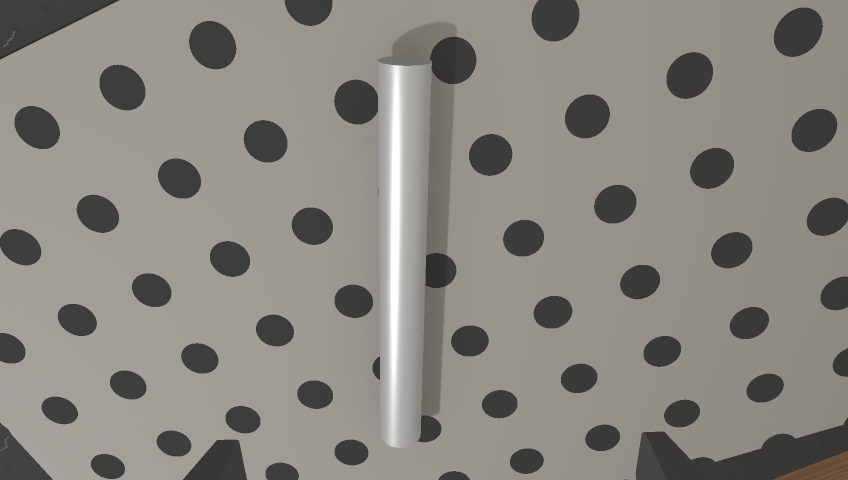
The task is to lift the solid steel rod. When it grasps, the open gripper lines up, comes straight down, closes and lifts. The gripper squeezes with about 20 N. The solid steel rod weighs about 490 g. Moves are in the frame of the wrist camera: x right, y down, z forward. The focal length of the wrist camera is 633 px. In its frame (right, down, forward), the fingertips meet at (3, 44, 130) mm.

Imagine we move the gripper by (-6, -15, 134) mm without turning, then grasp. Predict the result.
The fingers miss it, and close on air.

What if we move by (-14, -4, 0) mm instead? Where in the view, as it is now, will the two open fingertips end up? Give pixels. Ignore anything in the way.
(176, 440) and (571, 433)

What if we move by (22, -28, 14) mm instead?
(357, 314) and (715, 307)

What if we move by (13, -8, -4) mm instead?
(301, 429) and (711, 422)

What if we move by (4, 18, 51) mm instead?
(309, 461) and (593, 455)

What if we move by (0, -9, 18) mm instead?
(265, 394) and (612, 387)

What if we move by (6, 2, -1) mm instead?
(268, 469) and (667, 462)
